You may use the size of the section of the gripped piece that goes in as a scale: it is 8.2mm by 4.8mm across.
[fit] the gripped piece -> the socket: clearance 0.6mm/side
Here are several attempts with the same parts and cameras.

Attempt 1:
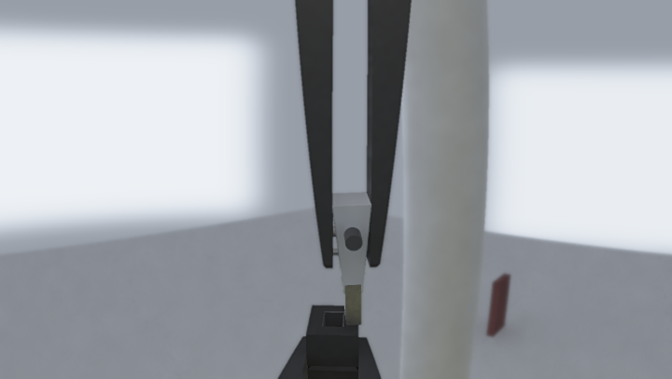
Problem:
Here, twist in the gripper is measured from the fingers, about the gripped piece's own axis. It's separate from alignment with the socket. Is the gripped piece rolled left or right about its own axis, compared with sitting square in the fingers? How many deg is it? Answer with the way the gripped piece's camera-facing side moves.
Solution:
0.0 degrees
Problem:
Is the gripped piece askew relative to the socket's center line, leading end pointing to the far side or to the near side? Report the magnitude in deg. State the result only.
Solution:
Far side, 2.4 degrees
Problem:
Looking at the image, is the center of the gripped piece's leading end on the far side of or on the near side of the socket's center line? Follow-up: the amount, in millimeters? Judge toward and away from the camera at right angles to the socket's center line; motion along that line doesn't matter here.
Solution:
Near side, 2.7 mm
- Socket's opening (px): x=333, y=318
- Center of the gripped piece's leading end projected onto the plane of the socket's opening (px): x=353, y=322

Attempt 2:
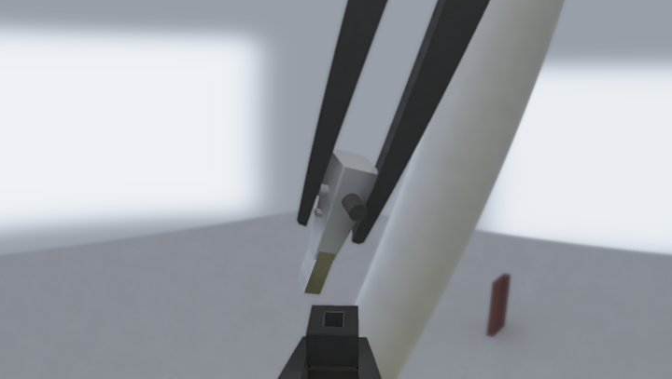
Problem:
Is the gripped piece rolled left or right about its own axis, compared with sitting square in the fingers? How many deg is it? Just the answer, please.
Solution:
Right, 20.3 degrees
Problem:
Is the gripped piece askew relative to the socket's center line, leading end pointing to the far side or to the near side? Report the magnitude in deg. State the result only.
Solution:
Far side, 9.3 degrees
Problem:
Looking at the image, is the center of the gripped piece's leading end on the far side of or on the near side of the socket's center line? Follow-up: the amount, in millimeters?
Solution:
Near side, 8.7 mm
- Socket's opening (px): x=333, y=318
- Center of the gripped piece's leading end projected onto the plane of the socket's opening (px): x=310, y=333
